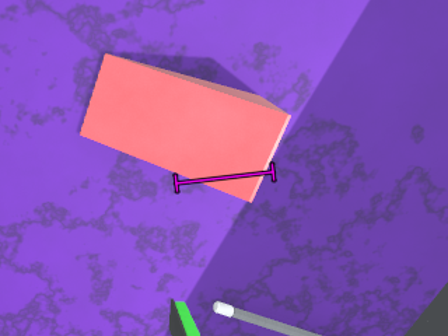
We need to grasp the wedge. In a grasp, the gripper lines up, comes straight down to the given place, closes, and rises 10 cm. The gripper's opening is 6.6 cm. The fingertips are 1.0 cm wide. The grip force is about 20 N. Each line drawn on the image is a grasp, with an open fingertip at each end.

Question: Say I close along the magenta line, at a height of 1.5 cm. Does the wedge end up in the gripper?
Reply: No.
